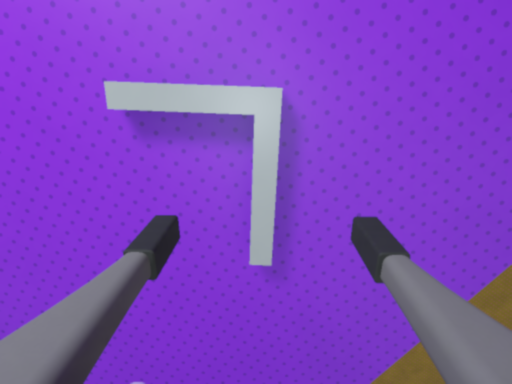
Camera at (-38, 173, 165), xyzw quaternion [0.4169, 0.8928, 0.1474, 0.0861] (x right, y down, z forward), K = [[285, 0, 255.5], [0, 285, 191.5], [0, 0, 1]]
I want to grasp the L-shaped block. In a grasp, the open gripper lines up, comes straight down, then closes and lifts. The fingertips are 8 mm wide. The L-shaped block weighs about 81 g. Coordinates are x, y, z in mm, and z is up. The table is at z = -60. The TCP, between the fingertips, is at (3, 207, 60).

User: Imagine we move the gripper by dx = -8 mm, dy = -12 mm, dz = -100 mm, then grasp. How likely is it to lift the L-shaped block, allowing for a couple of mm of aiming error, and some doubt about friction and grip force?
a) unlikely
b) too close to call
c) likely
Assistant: b
